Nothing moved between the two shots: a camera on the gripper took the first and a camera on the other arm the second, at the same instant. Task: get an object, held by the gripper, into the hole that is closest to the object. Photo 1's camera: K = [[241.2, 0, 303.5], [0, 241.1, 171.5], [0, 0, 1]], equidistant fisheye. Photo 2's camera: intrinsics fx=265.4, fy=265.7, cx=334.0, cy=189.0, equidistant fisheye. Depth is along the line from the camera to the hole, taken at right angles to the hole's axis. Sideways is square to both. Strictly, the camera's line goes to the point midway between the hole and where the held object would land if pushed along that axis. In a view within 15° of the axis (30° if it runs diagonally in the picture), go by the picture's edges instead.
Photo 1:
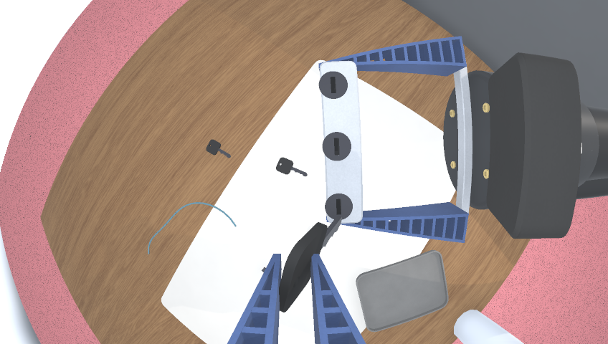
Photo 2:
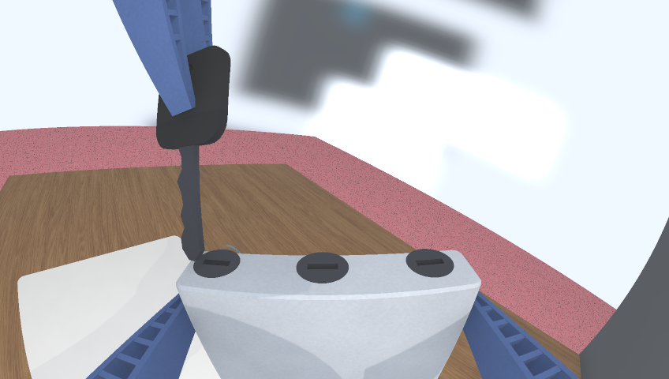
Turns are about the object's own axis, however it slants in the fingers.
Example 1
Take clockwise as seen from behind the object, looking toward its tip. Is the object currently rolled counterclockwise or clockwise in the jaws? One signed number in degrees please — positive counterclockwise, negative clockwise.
-13.2
